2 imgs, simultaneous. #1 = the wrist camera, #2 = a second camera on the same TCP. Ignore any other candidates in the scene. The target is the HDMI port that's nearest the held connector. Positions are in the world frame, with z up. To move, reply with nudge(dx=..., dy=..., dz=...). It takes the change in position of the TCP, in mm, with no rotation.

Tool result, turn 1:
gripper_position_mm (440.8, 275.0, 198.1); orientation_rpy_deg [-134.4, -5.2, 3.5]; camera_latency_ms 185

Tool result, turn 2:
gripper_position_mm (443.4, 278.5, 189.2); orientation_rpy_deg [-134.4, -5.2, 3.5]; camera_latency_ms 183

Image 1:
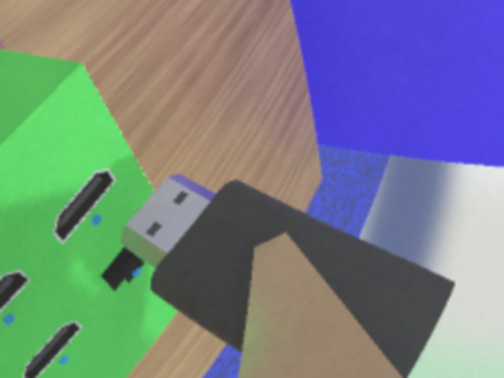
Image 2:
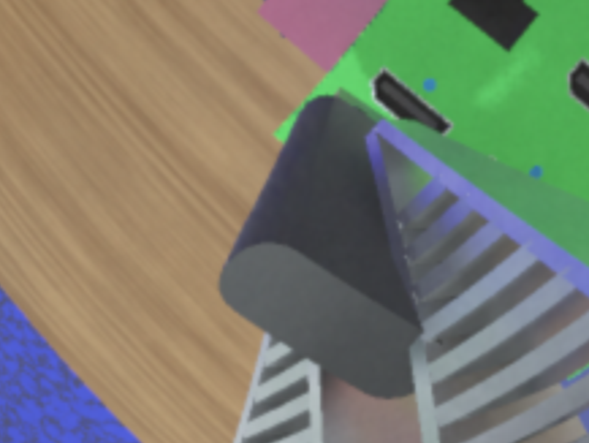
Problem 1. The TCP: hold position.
nudge(dx=0.0, dy=0.0, dz=0.0)

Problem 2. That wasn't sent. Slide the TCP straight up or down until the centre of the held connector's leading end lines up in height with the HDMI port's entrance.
nudge(dx=0.0, dy=0.0, dz=-11.7)

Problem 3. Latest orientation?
[-134.4, -5.2, 3.5]
